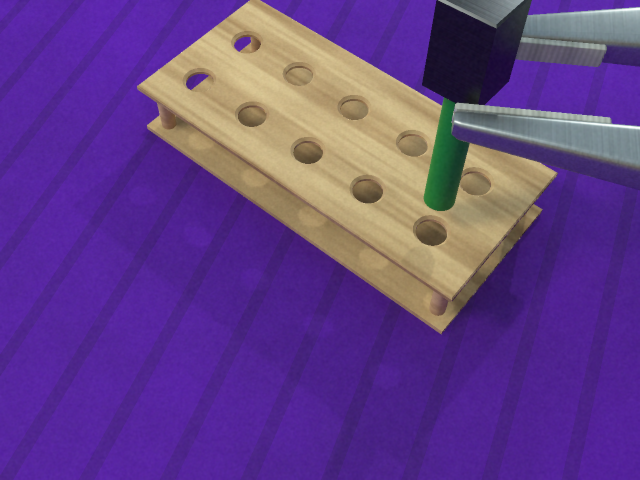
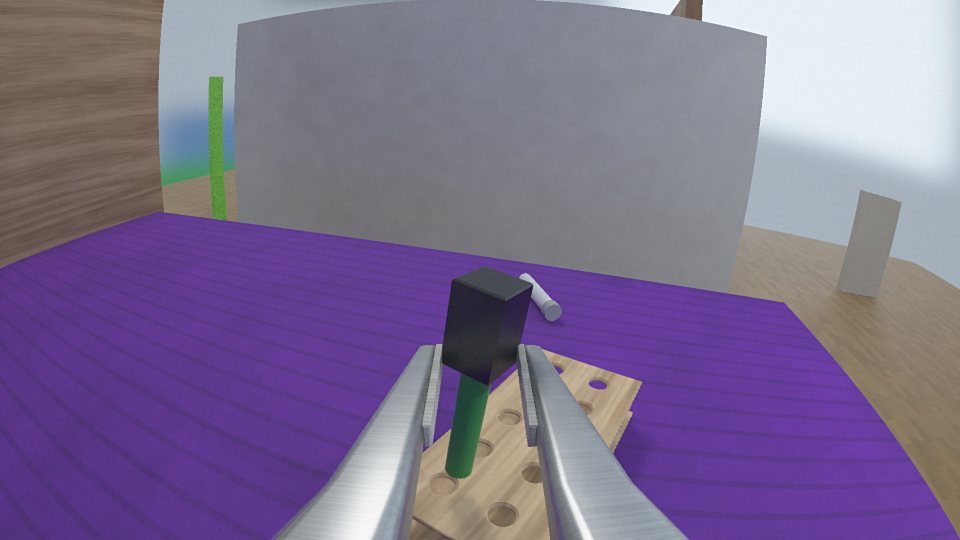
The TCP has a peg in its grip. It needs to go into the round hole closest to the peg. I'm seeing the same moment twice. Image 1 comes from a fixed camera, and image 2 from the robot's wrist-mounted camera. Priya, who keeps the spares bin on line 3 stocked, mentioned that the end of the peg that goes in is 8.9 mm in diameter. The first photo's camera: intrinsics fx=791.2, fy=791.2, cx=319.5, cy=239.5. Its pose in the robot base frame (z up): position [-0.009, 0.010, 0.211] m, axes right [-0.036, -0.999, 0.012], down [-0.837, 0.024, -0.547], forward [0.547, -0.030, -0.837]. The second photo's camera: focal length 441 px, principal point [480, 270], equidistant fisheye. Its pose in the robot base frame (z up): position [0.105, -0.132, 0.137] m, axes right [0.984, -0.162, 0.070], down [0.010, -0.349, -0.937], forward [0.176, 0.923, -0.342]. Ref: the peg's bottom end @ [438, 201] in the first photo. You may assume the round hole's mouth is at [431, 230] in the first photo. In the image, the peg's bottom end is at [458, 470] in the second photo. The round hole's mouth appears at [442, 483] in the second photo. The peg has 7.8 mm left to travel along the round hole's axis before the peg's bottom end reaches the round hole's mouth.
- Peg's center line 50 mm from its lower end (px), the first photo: [470, 61]
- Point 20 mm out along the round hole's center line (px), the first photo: [441, 189]
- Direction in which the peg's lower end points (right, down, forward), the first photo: [-0.03, 0.62, 0.79]
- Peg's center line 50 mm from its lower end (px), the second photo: [482, 342]
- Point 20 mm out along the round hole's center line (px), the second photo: [443, 441]
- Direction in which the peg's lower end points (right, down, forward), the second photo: [-0.16, 0.92, 0.35]
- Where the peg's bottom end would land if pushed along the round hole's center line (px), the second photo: [457, 486]
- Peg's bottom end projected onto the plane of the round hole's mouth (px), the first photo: [435, 217]
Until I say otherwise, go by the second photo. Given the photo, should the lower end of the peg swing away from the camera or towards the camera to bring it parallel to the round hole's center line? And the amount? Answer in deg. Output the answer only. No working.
Towards, 1 degree
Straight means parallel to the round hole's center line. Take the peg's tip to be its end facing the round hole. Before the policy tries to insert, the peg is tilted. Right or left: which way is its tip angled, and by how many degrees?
Left, 5 degrees
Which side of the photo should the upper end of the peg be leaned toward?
The left.
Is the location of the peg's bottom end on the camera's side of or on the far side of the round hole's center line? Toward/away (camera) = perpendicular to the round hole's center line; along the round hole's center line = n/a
Camera's side
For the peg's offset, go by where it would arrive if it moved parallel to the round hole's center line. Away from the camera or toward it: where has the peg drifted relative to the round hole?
Toward it
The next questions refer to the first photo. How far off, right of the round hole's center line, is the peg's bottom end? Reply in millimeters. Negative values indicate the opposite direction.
0
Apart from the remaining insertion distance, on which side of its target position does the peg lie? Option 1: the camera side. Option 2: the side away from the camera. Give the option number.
2
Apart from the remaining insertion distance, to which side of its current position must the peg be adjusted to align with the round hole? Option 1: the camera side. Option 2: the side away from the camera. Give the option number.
1
